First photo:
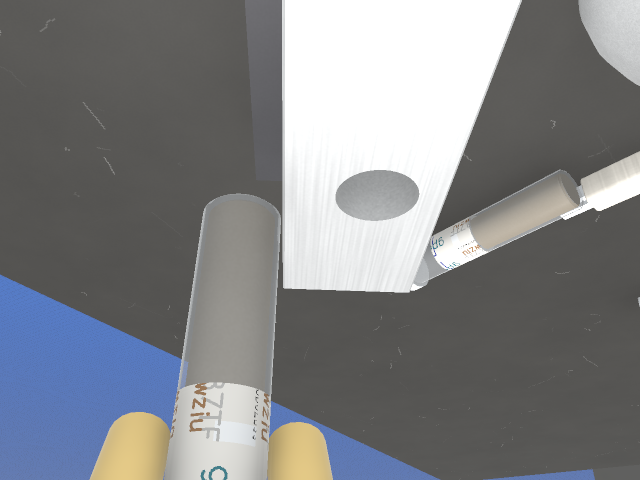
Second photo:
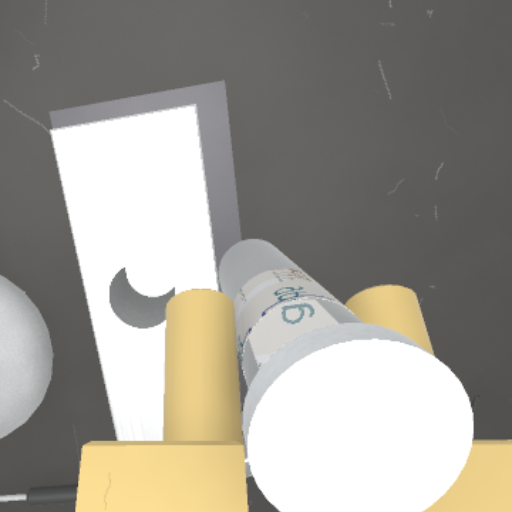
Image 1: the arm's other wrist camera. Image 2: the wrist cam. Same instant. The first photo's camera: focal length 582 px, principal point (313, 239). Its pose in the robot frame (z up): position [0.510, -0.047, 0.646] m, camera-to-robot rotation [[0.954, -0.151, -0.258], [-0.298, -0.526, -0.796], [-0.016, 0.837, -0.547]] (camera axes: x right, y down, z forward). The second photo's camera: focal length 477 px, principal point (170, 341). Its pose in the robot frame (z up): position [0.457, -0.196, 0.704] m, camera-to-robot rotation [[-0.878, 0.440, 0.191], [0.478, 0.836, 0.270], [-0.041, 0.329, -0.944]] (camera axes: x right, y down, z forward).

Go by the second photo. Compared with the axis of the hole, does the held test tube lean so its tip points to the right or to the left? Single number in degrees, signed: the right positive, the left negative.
0

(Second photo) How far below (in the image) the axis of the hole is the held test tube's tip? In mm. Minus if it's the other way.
-9.3

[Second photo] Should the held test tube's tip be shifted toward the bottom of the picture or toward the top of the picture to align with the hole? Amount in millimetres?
Down, 9.3 mm
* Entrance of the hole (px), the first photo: (377, 196)
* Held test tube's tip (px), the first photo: (242, 214)
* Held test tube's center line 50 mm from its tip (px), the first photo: (224, 399)
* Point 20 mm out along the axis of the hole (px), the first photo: (380, 260)
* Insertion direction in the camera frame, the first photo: [0.02, -0.84, 0.55]
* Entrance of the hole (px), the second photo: (142, 296)
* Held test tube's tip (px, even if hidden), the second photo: (251, 272)
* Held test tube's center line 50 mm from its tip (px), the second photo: (279, 317)
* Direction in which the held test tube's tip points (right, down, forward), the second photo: [0.04, -0.33, 0.94]
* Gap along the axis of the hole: 4.8 mm
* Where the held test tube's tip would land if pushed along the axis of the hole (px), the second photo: (249, 269)
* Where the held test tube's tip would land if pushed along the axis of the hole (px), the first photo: (244, 200)

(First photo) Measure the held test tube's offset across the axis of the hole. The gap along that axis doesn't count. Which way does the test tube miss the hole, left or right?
left
